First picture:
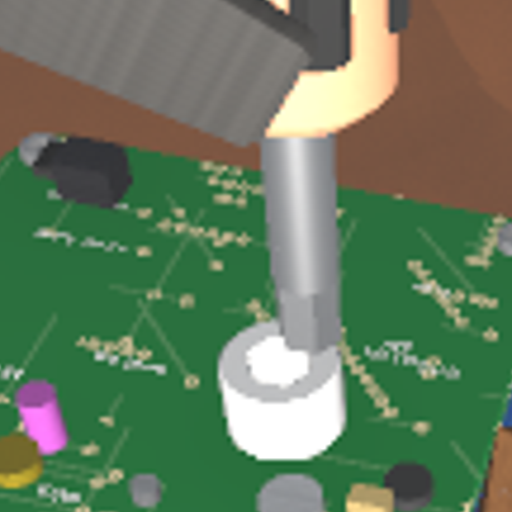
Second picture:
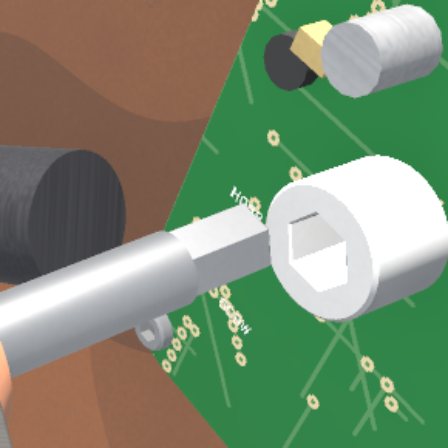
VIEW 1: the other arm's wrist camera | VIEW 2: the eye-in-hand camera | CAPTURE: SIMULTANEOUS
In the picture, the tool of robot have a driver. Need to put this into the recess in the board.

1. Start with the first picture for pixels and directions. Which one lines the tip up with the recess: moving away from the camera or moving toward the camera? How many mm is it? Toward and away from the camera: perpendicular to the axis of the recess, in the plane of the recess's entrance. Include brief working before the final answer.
The first picture: tip at [310, 336], recess at [279, 360]
The second picture: tip at [249, 237], recess at [316, 252]
Let g be the gap along the axis, d the offset away from the first picture's camera, and s the offset to the right in the first picture
s ≈ 4.0 mm
In the first picture it looks 2.4 mm out along the axis: 0.69 g + 0.72 d - 0.01 s = 2.4
In the second picture it looks -3.8 mm across the axis (down is positive): 0.8 d - 0.6 s = -3.8
Solving: g = 5.4 mm, d = -1.7 mm
So: Away, 1.7 mm
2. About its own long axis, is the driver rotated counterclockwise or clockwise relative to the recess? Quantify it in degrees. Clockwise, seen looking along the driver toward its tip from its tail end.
0 degrees
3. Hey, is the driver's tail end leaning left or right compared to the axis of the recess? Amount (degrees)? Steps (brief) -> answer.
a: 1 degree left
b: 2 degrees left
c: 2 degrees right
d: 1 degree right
Tip at [310, 336]
30 mm back along its center line: [295, 128]
If it were straight, that would be at [288, 137]
The difference has a component of 8.1 px right
At about 9.6 px/mm, that's 8.1 / 9.6 = 0.8 mm
Its tail end leans asin(0.8 / 30) = 2° that way, so its tip points left
So: c
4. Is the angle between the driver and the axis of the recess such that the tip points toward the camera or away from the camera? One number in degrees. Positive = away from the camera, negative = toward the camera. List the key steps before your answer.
If it were straight, the driver would be seen about 45° from end-on
It's seen about 48° from end-on
Its tail end leans 48 - 45 = 3° away from the camera, so its tip points toward the camera
So: -3
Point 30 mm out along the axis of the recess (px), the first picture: [254, 170]
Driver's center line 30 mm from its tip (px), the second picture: [3, 335]
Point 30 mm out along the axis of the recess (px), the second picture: [81, 341]
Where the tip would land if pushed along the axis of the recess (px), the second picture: [288, 223]
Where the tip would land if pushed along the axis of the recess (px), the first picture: [313, 367]
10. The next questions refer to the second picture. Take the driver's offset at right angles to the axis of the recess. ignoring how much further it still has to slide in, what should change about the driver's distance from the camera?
make it closer
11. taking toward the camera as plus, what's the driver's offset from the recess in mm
-2.2 mm
